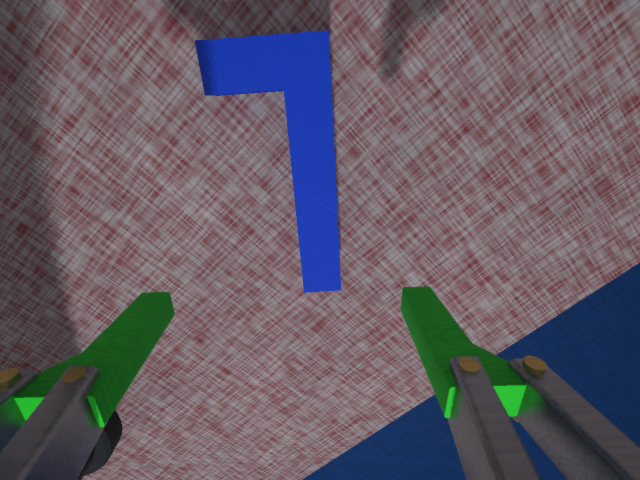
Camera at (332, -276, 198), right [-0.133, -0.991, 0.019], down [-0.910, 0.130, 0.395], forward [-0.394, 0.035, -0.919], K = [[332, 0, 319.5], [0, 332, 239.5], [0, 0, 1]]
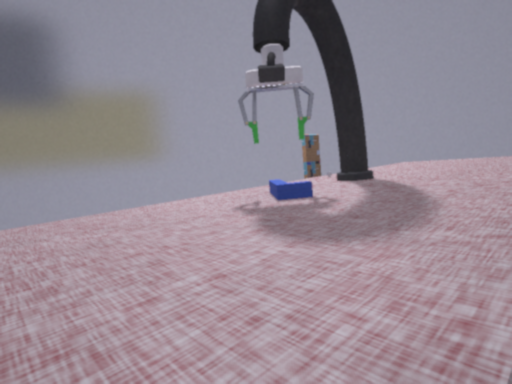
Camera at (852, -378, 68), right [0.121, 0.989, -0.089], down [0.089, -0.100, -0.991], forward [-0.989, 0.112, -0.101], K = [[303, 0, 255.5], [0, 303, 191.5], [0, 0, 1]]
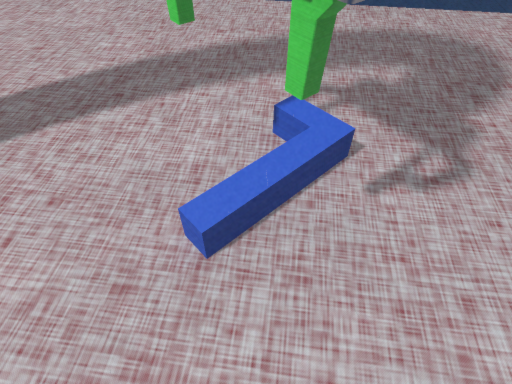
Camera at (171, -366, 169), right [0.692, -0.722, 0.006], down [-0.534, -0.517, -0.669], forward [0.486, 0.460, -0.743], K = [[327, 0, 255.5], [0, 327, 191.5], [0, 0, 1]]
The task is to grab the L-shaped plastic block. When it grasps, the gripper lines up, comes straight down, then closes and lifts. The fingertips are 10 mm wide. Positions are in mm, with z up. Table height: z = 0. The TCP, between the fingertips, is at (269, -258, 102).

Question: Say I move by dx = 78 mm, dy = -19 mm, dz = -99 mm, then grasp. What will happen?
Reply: A finger hits the L-shaped plastic block on the way in.
